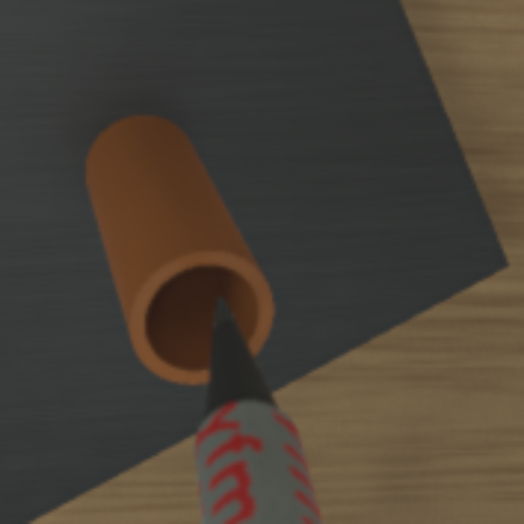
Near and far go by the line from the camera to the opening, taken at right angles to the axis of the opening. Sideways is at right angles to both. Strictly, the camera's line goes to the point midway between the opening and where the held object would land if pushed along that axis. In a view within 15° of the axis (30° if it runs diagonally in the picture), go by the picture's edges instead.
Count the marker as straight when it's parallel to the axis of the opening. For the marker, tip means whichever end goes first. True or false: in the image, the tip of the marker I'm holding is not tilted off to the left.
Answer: True
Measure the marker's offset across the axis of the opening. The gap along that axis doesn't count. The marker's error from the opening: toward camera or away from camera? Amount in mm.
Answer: Toward camera, 2.9 mm.
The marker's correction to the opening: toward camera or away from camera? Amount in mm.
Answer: Away from camera, 2.9 mm.
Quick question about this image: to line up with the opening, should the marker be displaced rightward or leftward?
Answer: It should be displaced leftward.
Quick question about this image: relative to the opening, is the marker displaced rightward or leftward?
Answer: It's displaced rightward.
